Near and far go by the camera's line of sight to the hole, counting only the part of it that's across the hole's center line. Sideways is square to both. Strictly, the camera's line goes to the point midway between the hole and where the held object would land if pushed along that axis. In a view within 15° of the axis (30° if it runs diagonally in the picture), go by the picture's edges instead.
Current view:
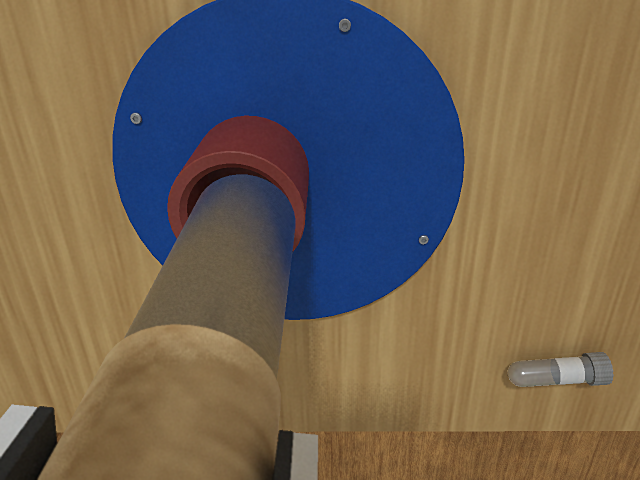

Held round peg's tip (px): (245, 221)
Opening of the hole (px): (236, 217)
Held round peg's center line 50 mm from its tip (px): (208, 339)
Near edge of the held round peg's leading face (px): (260, 177)
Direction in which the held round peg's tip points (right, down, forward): [0.01, -0.49, 0.87]
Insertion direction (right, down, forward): [0.01, -0.49, 0.87]

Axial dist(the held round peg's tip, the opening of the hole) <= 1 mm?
No
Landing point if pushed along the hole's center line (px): (254, 190)
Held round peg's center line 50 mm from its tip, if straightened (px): (208, 339)

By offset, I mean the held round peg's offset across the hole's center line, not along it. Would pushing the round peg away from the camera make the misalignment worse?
No
